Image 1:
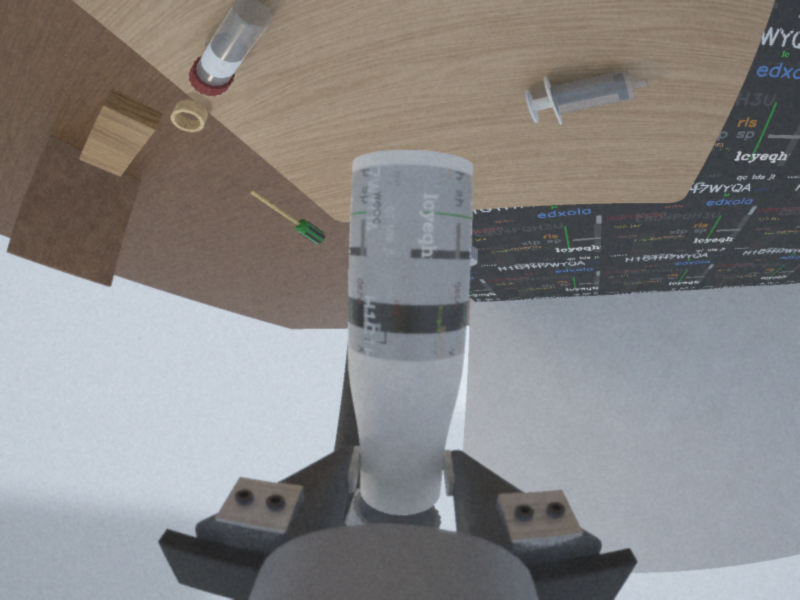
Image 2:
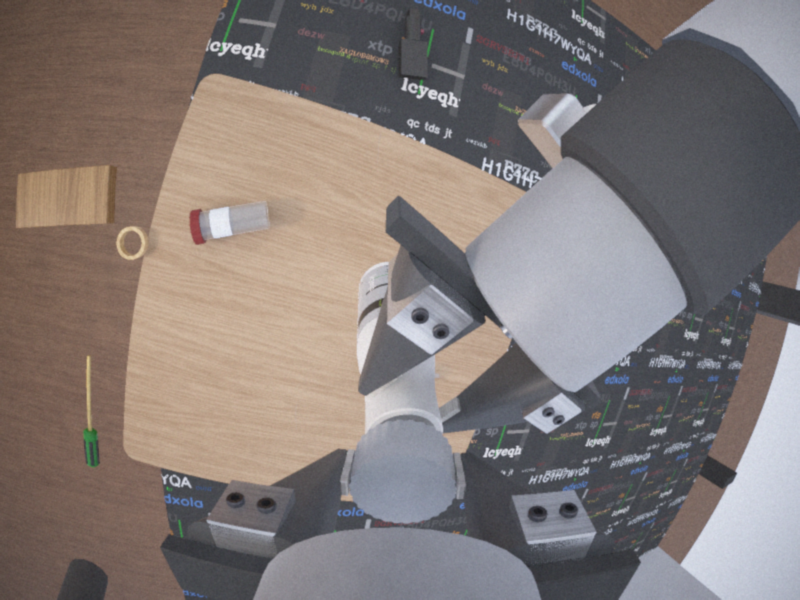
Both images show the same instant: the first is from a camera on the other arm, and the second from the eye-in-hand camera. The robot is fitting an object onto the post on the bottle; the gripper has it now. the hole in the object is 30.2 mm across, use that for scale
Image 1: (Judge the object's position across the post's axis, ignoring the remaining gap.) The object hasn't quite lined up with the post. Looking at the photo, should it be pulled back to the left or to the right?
It should be pulled back to the right.

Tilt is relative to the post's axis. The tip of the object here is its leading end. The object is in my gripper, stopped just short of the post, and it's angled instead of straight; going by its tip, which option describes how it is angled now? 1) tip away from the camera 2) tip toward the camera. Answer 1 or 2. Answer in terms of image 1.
1

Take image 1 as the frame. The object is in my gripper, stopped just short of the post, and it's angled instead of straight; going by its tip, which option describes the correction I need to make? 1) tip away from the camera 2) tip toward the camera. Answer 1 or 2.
2

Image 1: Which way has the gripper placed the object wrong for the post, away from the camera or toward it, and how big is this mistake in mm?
Away from the camera, 0.8 mm.

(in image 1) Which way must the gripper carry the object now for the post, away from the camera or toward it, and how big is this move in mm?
Toward the camera, 0.8 mm.

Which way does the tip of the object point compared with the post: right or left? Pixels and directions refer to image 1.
Right

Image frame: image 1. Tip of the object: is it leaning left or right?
Right.
